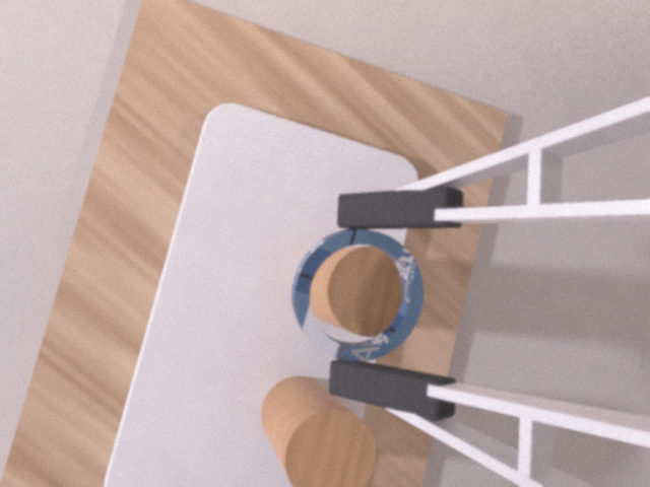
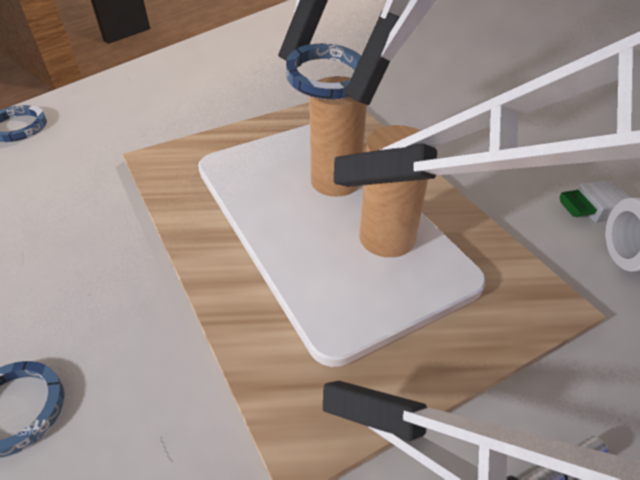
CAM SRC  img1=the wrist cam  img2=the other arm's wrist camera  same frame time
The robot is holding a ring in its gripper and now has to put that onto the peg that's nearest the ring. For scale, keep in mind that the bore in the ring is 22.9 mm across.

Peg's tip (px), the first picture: [372, 291]
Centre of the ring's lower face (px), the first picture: [355, 293]
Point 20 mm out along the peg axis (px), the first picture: [401, 296]
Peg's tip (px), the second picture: [338, 90]
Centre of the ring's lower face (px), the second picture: [326, 76]
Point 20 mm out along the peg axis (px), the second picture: [340, 37]
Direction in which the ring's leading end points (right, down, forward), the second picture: [-0.07, 0.63, 0.77]
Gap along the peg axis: 7.9 mm
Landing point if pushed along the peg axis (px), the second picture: [326, 95]
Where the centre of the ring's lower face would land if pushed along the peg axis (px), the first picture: [346, 291]
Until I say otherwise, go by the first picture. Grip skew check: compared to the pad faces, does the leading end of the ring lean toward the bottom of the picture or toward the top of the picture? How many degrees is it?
6° up
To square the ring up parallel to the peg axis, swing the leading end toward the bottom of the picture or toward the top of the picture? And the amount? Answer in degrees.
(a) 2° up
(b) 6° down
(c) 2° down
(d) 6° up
b
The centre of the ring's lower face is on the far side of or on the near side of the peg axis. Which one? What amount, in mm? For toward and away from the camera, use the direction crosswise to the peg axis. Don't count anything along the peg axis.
6.5 mm to the near side
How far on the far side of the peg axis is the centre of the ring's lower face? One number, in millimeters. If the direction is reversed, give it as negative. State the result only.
-6.5
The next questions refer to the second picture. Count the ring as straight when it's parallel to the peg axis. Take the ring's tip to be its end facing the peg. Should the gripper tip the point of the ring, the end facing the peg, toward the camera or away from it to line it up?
Toward the camera
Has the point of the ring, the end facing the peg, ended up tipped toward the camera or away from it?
Away from it
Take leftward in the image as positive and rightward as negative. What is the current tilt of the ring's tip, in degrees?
4°
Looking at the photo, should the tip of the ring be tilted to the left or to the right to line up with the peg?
To the right.
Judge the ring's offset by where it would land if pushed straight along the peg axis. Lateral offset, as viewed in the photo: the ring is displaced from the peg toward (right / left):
Left
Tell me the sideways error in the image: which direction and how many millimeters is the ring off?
Left, 4.7 mm
